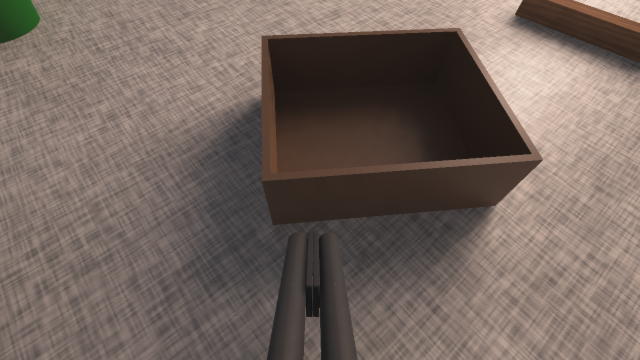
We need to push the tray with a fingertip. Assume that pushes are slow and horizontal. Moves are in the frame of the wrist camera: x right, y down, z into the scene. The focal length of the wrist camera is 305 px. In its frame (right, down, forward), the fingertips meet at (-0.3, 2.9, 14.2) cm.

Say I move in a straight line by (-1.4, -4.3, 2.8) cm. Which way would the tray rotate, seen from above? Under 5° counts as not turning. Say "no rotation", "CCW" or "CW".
CW

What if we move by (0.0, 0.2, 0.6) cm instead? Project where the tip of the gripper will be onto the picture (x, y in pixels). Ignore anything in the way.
(313, 244)

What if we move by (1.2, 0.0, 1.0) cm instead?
(338, 239)
